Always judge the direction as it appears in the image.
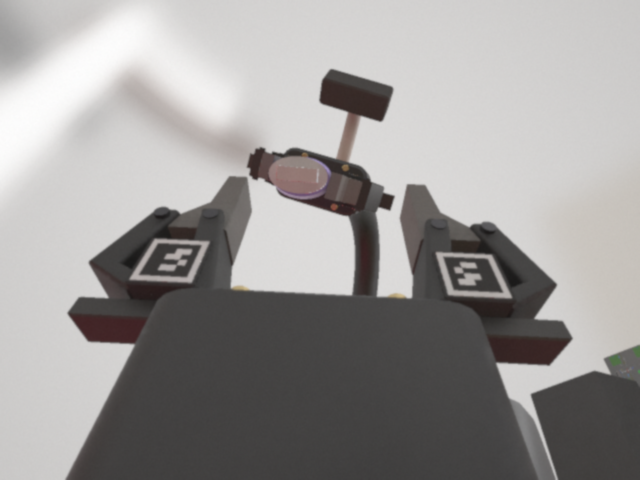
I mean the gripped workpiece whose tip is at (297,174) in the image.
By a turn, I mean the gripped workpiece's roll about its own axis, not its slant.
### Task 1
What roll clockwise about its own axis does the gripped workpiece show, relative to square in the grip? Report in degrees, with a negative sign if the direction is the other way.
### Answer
-11.8
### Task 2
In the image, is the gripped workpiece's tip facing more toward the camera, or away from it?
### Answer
toward
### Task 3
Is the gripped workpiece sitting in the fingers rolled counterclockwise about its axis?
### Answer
yes
